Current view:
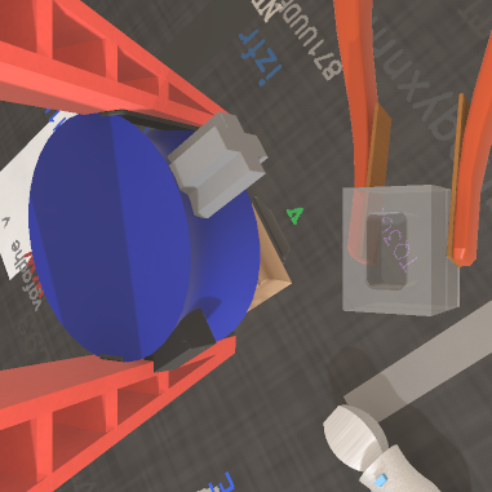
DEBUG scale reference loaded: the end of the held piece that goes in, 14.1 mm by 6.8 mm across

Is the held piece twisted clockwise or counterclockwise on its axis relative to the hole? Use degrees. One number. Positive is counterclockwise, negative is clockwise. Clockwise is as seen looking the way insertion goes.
31
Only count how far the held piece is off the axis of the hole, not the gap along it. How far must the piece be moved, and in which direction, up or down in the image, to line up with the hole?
4 mm down
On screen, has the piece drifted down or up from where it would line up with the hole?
Up
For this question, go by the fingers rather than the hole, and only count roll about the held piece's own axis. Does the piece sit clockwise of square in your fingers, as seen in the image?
No
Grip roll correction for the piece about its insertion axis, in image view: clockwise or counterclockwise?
clockwise
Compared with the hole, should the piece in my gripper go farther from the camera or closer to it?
It should go closer to the camera.
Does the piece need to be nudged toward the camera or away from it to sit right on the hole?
Toward it
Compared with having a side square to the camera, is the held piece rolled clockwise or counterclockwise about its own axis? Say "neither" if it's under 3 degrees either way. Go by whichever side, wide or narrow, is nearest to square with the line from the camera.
counterclockwise
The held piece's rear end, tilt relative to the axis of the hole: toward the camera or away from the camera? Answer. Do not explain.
away
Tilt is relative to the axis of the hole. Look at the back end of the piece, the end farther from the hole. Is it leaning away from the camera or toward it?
Away
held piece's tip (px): [272, 234]
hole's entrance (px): [385, 249]
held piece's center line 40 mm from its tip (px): [130, 234]
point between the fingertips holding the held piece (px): [224, 235]
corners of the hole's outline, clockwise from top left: [366, 212], [405, 211], [405, 288], [366, 287]
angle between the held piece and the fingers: 2 degrees
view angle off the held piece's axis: 32 degrees
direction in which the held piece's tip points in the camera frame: [0.55, 0.00, 0.83]
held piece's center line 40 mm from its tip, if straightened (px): [138, 234]
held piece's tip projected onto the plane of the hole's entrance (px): [314, 234]
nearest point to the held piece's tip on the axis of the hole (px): [350, 251]
